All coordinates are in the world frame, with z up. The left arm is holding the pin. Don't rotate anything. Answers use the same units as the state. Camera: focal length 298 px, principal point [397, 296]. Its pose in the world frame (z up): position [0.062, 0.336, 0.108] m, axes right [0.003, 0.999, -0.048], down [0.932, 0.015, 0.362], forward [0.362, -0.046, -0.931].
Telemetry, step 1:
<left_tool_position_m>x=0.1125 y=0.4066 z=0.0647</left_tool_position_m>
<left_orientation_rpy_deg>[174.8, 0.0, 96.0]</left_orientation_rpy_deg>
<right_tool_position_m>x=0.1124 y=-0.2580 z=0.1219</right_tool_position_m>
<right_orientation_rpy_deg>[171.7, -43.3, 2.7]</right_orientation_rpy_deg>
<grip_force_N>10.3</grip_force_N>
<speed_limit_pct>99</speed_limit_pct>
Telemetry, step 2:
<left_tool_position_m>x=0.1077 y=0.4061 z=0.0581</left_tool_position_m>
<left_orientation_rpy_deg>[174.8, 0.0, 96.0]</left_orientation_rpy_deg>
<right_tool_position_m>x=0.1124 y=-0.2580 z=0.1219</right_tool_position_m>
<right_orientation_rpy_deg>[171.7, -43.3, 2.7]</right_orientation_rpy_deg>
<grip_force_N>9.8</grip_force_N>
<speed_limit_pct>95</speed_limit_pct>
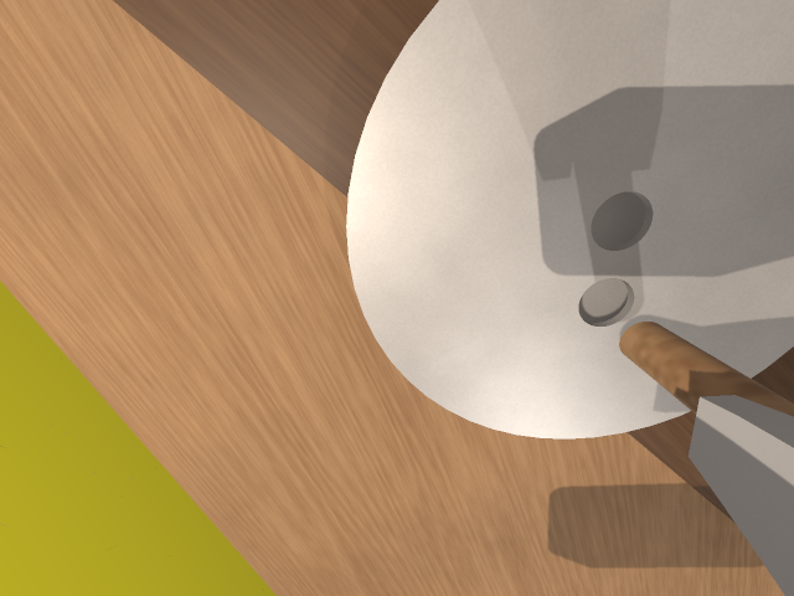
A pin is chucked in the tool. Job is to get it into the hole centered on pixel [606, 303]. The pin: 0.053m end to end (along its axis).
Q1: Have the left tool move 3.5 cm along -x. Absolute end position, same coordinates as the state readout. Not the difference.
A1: x=0.0727 y=0.4061 z=0.0581
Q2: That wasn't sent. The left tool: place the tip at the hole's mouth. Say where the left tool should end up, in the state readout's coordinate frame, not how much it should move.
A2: x=0.0987 y=0.3977 z=0.0506
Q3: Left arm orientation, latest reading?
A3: [174.8, 0.0, 96.0]
